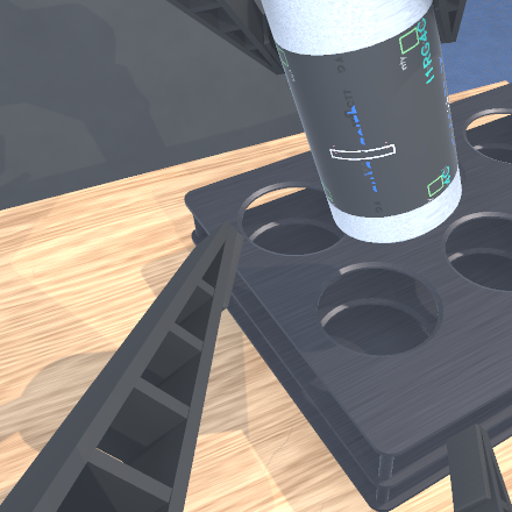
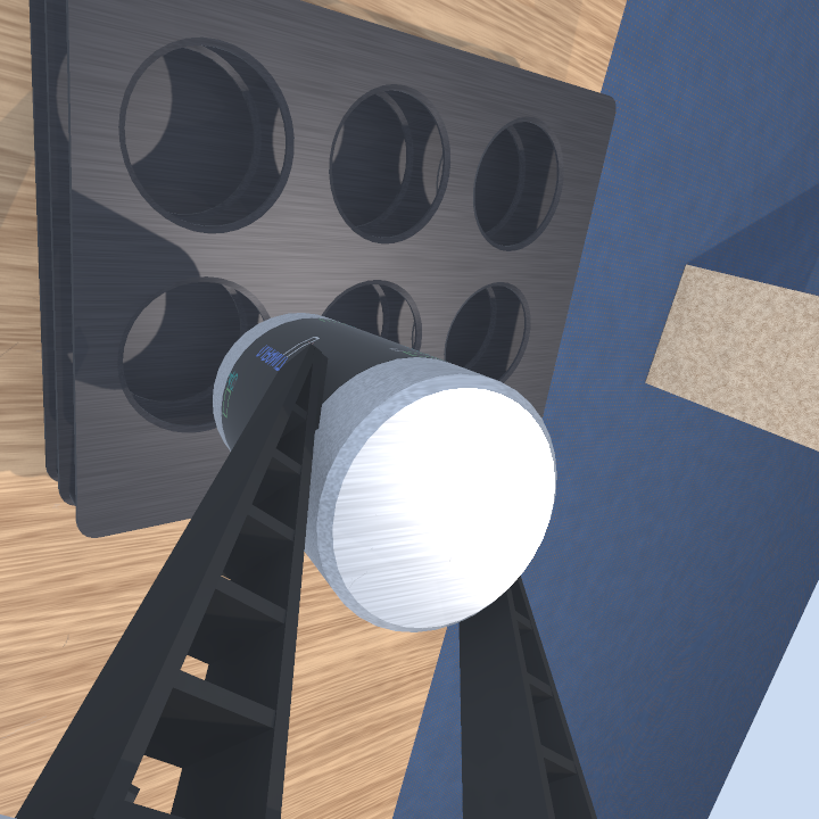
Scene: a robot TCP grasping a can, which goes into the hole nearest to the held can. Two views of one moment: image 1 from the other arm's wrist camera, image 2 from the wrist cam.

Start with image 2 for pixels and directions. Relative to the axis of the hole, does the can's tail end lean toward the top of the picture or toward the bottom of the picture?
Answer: up
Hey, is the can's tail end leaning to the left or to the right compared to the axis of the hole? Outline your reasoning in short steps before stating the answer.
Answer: Leading end at [296, 396]
50 mm back along its center line: [363, 445]
If it were straight, that would be at [400, 469]
The difference has a component of 34.4 px to the left
At about 3.74 px/mm, that's 34.4 / 3.74 = 9.2 mm
Its tail end leans asin(9.2 / 50) = 11° that way, so its leading end points to the right
Answer: left
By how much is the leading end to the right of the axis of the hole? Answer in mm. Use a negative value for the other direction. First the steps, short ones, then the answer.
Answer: Leading end at [296, 396], hole at [202, 357]
Gap along the axis ≈ 49.1 mm
Pushed straight in, it lands at [225, 345]
Its miss has a component of 24.7 px to the right
Scale that way ≈ 2.88 px/mm
Offset = 24.7 / 2.88 = 8.6 mm
Answer: +8.6
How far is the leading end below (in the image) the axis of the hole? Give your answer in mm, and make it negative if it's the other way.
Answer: -2.2
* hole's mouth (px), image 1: [378, 306]
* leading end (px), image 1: [397, 202]
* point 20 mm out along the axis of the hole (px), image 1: [380, 272]
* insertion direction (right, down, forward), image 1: [-0.05, 0.67, 0.75]
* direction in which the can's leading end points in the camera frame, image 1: [0.21, 0.65, 0.73]
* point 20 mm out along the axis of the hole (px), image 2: [227, 377]
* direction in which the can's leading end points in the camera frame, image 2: [-0.45, -0.24, 0.86]
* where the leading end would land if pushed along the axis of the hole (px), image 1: [388, 293]
